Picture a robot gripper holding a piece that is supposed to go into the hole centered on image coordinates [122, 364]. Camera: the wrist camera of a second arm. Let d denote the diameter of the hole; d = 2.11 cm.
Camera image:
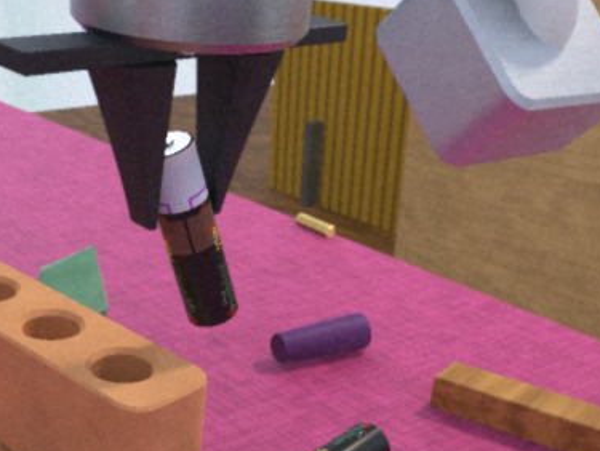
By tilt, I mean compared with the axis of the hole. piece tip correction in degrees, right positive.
-18.2

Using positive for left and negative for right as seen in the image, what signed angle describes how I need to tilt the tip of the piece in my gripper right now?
18.2°

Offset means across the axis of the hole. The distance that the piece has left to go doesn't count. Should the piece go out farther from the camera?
No

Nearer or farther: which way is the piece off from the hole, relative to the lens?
Farther

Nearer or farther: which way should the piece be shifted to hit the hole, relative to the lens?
Nearer

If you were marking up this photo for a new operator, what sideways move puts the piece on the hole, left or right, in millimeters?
Left, 30.3 mm

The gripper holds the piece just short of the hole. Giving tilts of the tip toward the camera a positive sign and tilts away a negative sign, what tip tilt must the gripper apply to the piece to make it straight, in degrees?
+7.6°

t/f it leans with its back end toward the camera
true

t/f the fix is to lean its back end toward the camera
false
